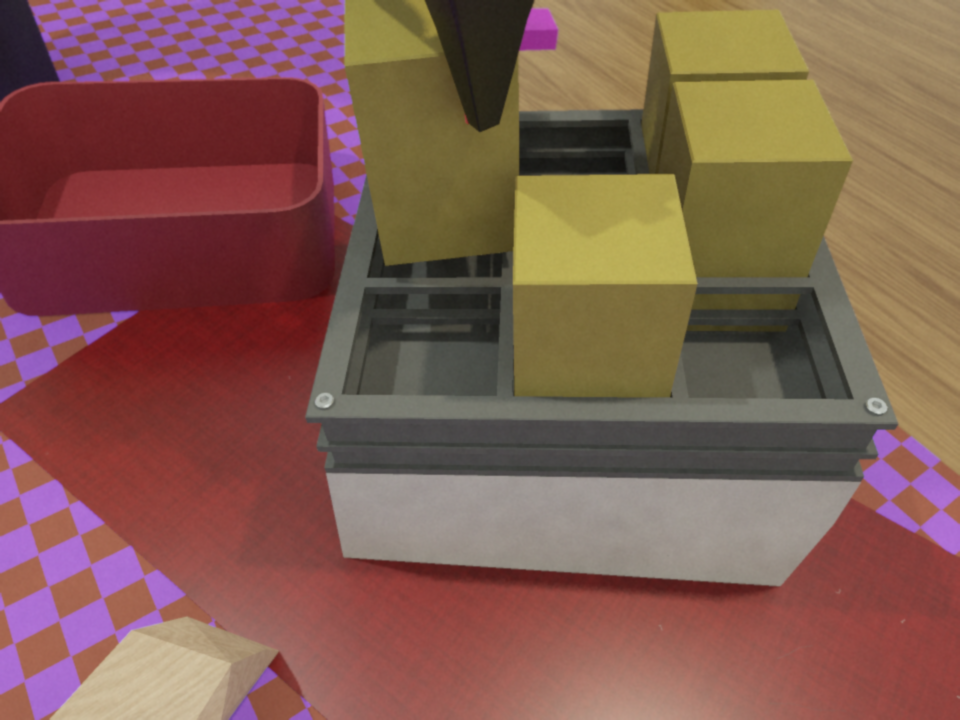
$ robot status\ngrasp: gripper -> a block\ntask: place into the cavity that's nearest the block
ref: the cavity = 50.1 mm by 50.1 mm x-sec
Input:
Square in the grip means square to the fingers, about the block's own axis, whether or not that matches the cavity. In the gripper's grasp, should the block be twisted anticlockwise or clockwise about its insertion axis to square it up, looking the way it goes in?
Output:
Anticlockwise

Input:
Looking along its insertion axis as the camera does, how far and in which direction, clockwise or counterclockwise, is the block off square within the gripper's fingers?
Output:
It's 25.6° clockwise off square in the fingers.

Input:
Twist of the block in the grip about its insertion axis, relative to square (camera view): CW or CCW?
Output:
CW

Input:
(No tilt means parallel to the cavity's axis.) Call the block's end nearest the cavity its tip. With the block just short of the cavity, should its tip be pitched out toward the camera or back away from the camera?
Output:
Out toward the camera

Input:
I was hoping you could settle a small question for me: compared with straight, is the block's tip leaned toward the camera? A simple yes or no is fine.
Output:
No

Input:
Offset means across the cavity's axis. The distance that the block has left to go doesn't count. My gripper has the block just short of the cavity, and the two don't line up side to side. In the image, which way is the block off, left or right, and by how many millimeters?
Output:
Right, 3.7 mm

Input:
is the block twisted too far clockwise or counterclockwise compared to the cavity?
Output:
counterclockwise

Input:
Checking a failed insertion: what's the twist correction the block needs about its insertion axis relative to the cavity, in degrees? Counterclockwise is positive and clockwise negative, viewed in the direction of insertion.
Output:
-9.1°

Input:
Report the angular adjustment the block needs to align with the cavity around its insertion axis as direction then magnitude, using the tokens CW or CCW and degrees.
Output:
CW 9.1
